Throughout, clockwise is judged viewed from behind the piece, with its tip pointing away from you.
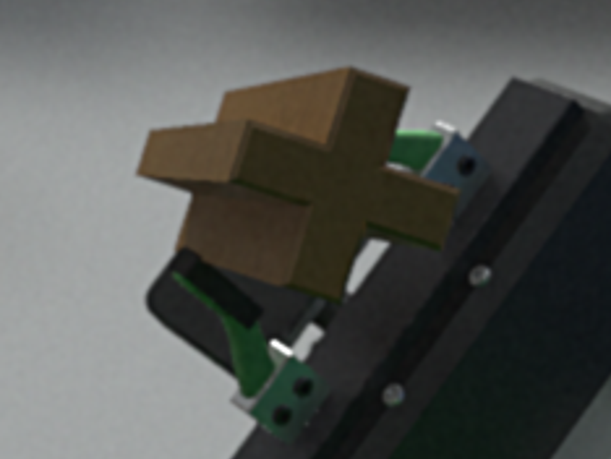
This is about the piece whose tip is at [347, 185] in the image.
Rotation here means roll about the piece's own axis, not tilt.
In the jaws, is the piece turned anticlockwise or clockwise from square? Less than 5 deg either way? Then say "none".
Clockwise
